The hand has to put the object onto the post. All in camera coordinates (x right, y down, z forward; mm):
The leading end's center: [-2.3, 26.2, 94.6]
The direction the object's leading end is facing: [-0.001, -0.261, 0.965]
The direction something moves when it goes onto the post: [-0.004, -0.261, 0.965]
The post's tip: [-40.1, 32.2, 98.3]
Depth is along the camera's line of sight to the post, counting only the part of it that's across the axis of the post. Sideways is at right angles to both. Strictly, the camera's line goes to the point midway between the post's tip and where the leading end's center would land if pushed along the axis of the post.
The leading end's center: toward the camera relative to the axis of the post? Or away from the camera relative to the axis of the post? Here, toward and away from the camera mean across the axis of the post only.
Toward
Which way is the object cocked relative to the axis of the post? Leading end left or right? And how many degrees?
0°
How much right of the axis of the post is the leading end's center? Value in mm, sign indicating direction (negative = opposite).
+32.7
